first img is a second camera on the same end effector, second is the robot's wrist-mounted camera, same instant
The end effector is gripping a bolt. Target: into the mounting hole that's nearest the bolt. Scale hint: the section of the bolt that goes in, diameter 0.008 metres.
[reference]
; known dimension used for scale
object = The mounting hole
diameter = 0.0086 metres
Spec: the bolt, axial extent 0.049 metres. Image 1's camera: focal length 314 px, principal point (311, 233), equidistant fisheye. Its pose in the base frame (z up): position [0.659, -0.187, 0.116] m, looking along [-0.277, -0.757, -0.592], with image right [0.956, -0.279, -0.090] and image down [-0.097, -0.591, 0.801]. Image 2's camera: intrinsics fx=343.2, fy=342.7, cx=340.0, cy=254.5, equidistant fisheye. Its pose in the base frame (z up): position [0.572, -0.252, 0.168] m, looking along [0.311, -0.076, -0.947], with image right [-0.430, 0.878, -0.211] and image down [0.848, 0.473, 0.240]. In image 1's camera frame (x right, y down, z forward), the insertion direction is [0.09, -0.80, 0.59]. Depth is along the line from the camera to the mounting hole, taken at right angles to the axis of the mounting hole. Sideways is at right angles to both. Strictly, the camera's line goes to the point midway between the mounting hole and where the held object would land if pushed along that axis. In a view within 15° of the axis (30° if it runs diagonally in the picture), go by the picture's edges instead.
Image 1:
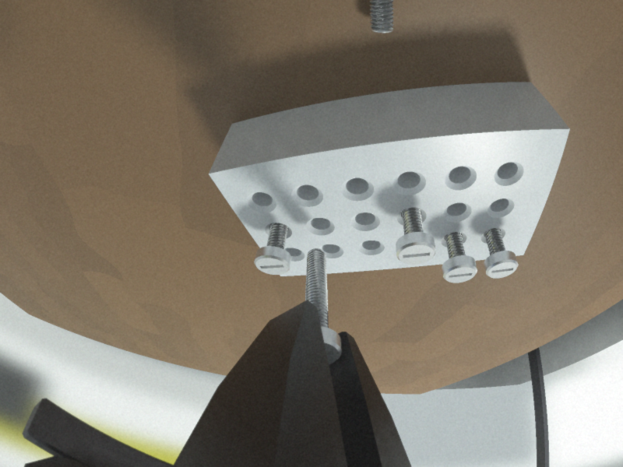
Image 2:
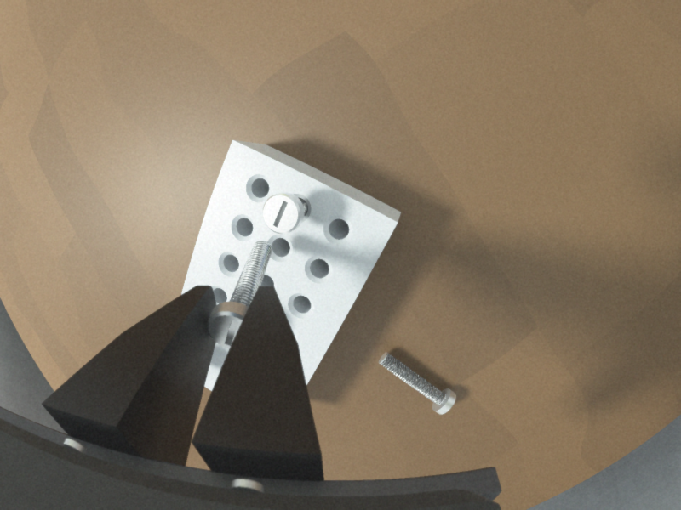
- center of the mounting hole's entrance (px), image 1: (320, 226)
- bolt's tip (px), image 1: (316, 255)
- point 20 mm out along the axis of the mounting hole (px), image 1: (316, 267)
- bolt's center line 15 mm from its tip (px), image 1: (316, 279)
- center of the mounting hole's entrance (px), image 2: (279, 248)
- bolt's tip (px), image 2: (262, 248)
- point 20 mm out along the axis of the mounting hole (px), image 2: (259, 260)
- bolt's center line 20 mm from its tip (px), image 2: (251, 276)
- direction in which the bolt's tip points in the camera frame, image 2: [0.00, -0.51, 0.86]
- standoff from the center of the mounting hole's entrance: 12.5 mm
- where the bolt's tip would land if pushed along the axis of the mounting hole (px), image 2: (274, 242)
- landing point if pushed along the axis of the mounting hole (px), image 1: (318, 231)
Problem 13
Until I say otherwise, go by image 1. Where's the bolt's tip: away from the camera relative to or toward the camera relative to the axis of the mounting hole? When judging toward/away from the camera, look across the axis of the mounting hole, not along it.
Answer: away
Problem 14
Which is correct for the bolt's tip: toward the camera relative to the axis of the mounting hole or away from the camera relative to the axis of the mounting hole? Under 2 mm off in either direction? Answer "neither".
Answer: away
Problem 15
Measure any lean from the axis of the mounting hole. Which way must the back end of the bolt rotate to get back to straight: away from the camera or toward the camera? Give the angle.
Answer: Away from the camera, 20°
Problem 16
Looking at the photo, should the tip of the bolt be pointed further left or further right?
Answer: It should be pointed further right.
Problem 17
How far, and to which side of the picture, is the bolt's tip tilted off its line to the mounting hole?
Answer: 3° to the left
